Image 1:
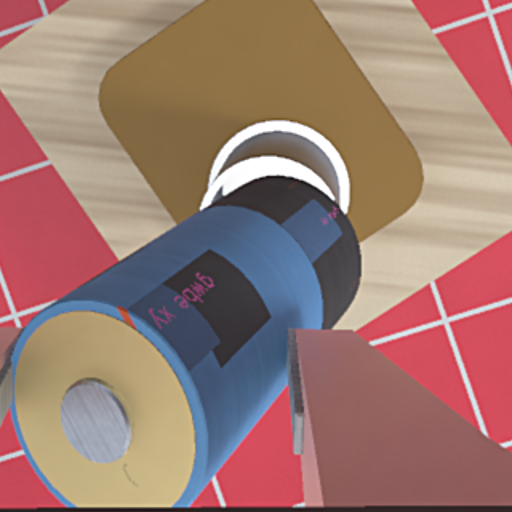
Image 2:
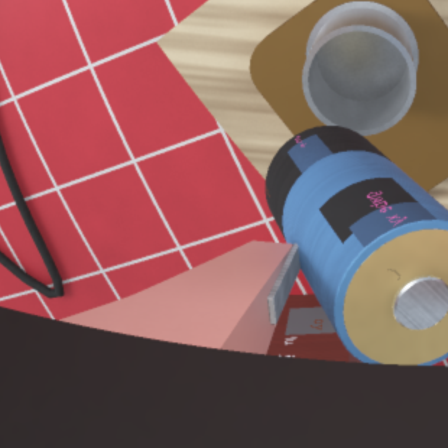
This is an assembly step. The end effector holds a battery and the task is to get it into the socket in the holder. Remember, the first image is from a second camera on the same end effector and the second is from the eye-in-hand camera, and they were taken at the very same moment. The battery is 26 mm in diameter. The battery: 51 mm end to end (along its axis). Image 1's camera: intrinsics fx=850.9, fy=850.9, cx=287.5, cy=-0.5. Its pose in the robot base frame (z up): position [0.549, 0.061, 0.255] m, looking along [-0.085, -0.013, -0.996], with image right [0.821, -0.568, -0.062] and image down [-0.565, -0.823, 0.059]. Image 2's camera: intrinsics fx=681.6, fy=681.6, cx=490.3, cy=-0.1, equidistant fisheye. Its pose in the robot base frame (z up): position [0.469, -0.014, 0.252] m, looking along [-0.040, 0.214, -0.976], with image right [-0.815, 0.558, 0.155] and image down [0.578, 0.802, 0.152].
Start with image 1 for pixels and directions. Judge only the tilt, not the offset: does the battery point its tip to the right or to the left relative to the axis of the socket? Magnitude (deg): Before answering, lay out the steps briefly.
Tip at (286, 252)
50 mm back along its center line: (100, 417)
If it were straight, that would be at (255, 425)
The difference has a component of 155.0 px to the left
At about 9.49 px/mm, that's 155.0 / 9.49 = 16.3 mm
Its rear end leans asin(16.3 / 50) = 19° that way, so its tip points to the right
=> right, 19 deg
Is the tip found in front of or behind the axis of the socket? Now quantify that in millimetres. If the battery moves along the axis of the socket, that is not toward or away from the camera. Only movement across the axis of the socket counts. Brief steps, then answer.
Image 1: tip at (286, 252), socket at (269, 228)
Image 2: tip at (325, 184), socket at (359, 81)
Let g be the gap along the axis, d the offset away from image 1's camera, and s the offset to the right in image 1
s ≈ 4.0 mm
In image 1 it looks 3.0 mm out along the axis: 0.33 g + 0.95 d - 0.03 s = 3.0
In image 2 it looks 22.2 mm out along the axis: 0.27 g - 0.96 d - 0.06 s = 22.2
Solving: g = 42.4 mm, d = -11.4 mm
=> in front, 11.4 mm
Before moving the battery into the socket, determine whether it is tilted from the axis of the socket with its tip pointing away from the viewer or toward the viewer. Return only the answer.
toward
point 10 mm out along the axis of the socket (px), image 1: (264, 244)
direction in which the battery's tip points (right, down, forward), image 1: [0.40, -0.08, 0.91]
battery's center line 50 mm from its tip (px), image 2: (420, 301)
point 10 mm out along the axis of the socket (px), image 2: (357, 92)
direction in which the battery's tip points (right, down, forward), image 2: [-0.48, -0.11, 0.87]
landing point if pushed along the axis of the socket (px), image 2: (337, 119)
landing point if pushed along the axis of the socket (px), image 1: (299, 180)
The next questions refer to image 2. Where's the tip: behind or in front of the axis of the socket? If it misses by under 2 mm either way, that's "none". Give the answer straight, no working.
behind
